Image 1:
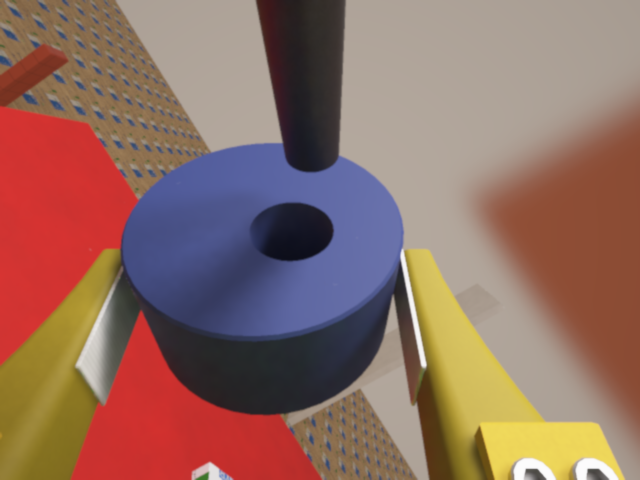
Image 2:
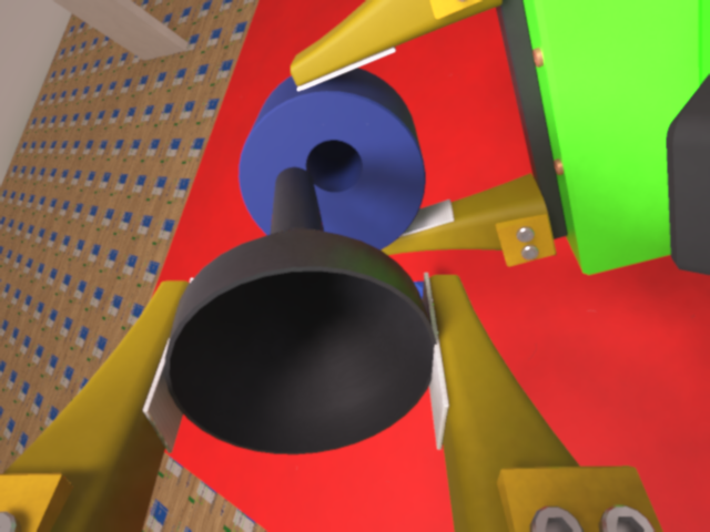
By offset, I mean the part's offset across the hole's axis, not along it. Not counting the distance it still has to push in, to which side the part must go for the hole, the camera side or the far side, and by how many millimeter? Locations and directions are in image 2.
To the camera side, 2.3 mm.

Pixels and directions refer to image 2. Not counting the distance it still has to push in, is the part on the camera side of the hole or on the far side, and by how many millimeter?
On the far side, 2.3 mm.

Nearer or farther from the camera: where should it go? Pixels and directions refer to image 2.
nearer

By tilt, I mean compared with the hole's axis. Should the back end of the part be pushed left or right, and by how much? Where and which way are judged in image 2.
Left, 7.4°

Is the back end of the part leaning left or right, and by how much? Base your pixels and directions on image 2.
Right, 7.4°

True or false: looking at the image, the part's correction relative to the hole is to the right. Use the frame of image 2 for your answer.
True
